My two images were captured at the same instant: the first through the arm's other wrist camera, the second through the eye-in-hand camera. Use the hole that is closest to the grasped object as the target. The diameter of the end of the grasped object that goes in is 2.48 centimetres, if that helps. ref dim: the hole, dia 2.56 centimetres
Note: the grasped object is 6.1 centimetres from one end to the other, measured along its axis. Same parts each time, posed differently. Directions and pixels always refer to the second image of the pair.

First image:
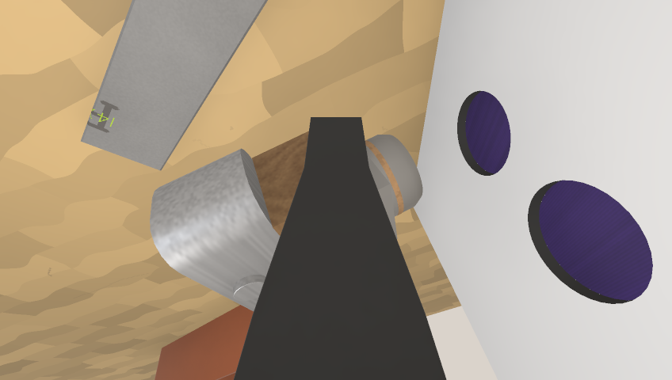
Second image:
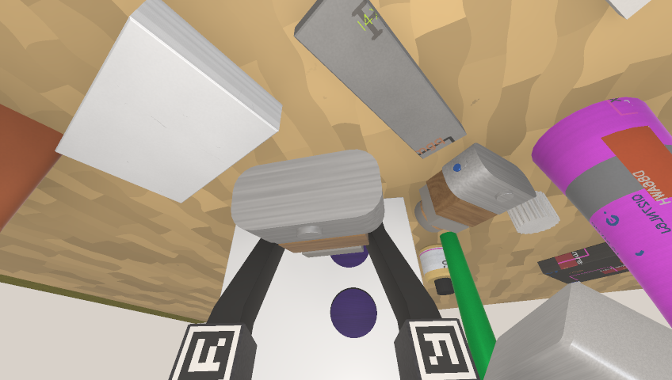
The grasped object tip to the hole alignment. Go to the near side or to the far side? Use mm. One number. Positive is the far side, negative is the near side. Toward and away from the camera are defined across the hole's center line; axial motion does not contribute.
1.2
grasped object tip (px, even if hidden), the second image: (338, 232)
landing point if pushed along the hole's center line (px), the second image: (341, 250)
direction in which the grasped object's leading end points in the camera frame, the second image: [0.20, 0.39, 0.90]

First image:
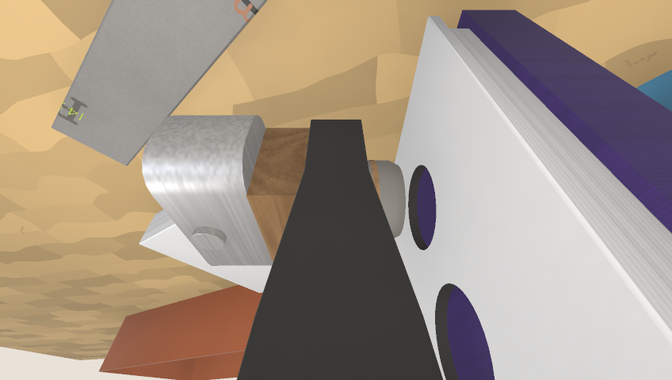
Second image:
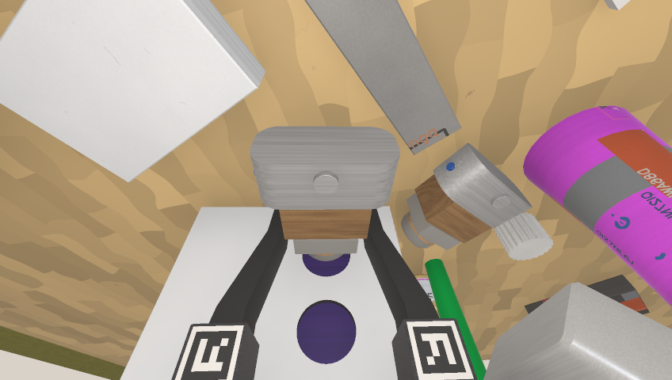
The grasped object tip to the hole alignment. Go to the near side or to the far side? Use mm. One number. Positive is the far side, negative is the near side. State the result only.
-2.8
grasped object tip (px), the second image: (326, 242)
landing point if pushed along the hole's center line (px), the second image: (326, 250)
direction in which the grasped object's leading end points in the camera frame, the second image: [-0.02, 0.73, 0.68]
